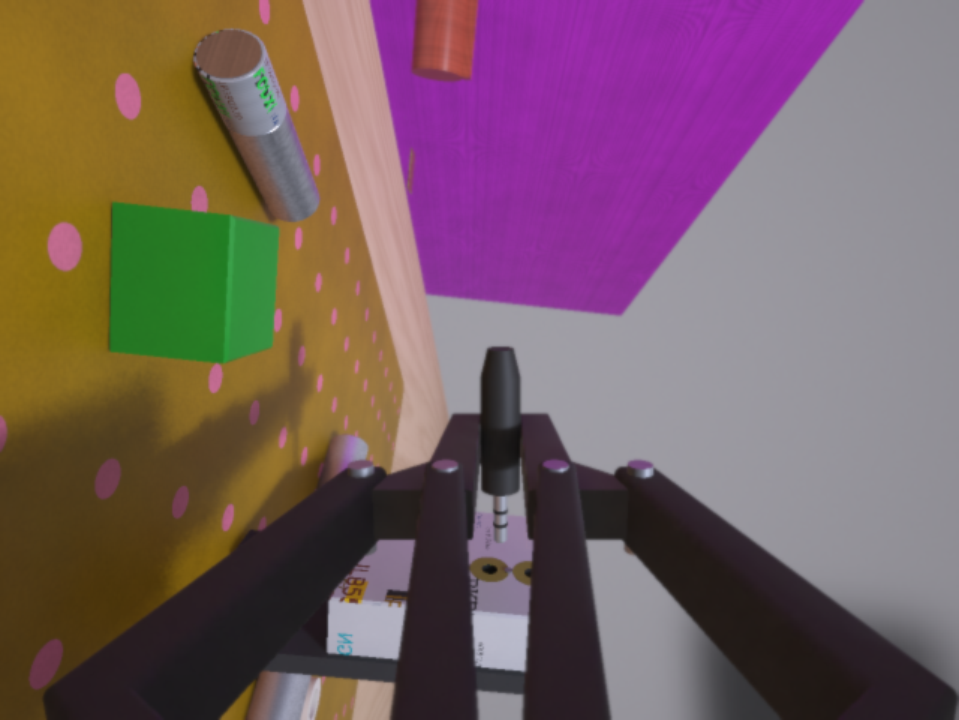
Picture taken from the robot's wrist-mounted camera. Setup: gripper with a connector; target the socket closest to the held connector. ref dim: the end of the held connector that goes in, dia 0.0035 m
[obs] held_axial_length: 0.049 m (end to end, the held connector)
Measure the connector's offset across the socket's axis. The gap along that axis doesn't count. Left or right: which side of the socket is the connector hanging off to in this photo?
right

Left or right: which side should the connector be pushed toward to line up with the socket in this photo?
left

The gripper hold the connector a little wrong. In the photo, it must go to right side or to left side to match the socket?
Left side

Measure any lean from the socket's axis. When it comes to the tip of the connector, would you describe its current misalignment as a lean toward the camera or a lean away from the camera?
Toward

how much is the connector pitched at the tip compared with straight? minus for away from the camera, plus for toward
+5.1°

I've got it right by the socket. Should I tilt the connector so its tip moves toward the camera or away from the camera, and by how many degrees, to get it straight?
Tip away from the camera, 5.1°

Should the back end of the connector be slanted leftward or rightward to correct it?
It should be slanted rightward.

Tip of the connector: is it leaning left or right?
Right.

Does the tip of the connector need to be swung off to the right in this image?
No.
